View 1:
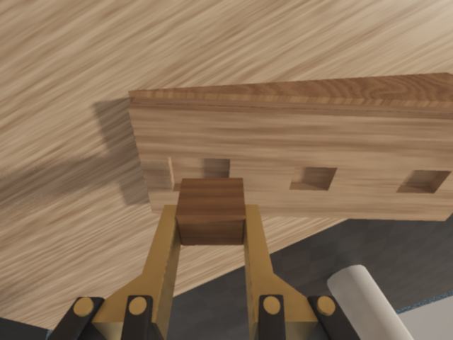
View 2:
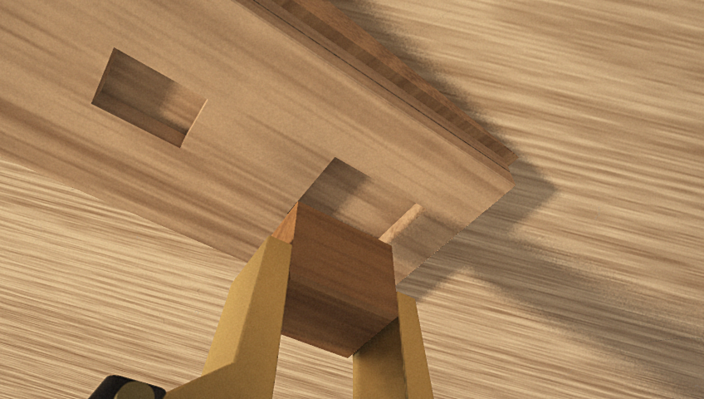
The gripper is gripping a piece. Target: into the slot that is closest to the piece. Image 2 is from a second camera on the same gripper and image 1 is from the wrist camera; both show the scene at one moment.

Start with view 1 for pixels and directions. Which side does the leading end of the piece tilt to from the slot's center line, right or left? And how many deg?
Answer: 0 degrees

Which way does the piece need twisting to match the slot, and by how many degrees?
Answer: Clockwise, 2°

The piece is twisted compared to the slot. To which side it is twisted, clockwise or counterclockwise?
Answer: Counterclockwise

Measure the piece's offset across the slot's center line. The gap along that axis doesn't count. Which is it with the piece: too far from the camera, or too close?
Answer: Too close to the camera, 4 mm.
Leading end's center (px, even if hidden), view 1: (213, 192)
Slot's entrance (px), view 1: (199, 175)
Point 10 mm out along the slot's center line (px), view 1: (198, 189)
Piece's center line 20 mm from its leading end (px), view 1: (211, 226)
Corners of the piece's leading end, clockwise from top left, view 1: (184, 178), (240, 178), (239, 204), (188, 204)
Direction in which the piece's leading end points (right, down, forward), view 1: [0.00, -0.65, 0.76]
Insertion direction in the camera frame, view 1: [0.00, -0.65, 0.76]
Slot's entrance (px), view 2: (356, 211)
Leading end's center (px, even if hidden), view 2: (325, 245)
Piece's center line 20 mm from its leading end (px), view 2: (322, 310)
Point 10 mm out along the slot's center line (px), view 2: (357, 236)
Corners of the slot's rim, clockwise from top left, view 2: (335, 156), (426, 209), (374, 256), (287, 213)
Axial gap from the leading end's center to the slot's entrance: 15 mm
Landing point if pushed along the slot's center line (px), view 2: (327, 206)
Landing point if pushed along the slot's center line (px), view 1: (214, 171)

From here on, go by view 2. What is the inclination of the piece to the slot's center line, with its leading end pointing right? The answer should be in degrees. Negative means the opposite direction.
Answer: 0

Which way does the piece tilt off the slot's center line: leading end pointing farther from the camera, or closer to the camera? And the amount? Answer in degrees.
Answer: 0 degrees
